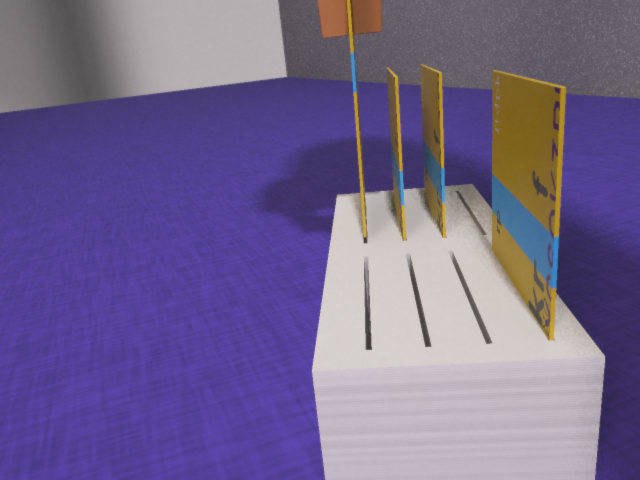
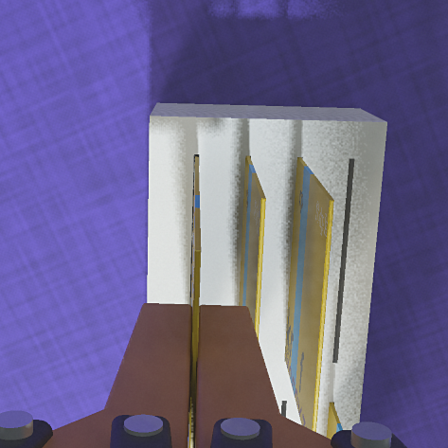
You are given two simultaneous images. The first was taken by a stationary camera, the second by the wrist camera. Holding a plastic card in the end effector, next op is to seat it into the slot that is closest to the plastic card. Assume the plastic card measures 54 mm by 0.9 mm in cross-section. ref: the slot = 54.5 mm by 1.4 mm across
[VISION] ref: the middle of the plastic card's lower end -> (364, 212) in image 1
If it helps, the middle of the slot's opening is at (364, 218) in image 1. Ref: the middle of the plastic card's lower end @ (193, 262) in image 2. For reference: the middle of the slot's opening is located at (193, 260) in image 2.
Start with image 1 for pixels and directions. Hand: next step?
It's lined up and straight, so slide it straight in.
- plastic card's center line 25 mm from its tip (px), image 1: (359, 146)
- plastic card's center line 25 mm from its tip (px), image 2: (193, 293)
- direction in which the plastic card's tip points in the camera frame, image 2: [0.01, -0.29, 0.96]
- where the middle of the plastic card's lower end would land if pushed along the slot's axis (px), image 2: (193, 260)
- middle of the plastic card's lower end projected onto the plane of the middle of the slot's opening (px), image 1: (365, 218)

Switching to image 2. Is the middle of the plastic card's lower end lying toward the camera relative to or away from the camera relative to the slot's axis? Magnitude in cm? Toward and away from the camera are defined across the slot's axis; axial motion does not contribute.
0.00 cm

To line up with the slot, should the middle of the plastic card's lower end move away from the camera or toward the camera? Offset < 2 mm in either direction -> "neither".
neither
